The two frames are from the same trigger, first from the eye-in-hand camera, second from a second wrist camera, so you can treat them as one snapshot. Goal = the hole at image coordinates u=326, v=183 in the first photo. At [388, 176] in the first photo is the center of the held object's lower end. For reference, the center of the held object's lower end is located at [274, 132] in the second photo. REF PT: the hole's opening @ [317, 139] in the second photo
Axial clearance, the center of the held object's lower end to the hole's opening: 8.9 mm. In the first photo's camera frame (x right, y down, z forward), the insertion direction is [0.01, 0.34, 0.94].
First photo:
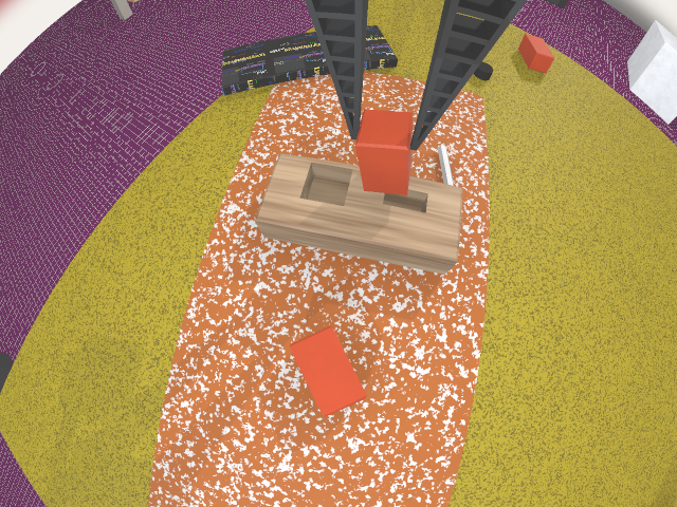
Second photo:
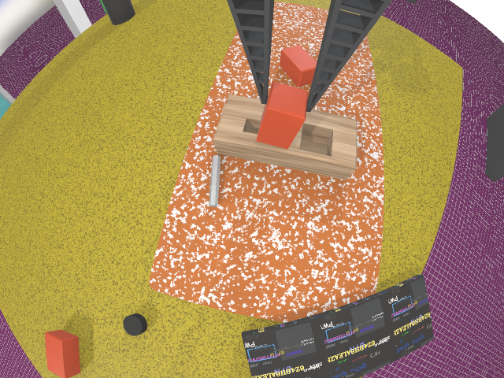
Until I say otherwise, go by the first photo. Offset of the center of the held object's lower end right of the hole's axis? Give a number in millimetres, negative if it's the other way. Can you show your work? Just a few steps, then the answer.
Lower end at [388, 176], hole at [326, 183]
Gap along the axis ≈ 8.9 mm
Pushed straight in, it lands at [386, 183]
Its miss has a component of 59.8 px right
Scale that way ≈ 1.53 px/mm
Offset = 59.8 / 1.53 = 39.1 mm
Final answer: 39.1

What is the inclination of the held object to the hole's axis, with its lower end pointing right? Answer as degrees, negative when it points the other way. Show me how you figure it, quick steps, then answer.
Lower end at [388, 176]
30 mm back along its center line: [386, 146]
If it were straight, that would be at [394, 147]
The difference has a component of 8.4 px left
At about 1.8 px/mm, that's 8.4 / 1.8 = 4.7 mm
Its upper end leans asin(4.7 / 30) = 9° that way, so its lower end points right
Final answer: 9
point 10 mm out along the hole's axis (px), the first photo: [326, 174]
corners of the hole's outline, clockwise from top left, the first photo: [311, 162], [353, 169], [343, 206], [299, 198]
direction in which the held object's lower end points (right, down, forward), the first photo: [0.17, 0.36, 0.92]
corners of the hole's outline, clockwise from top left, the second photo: [303, 123], [333, 129], [331, 156], [299, 149]
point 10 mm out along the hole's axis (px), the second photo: [319, 133]
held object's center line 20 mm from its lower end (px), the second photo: [279, 119]
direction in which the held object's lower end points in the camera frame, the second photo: [-0.14, 0.31, 0.94]
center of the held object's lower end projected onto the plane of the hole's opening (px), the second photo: [273, 138]
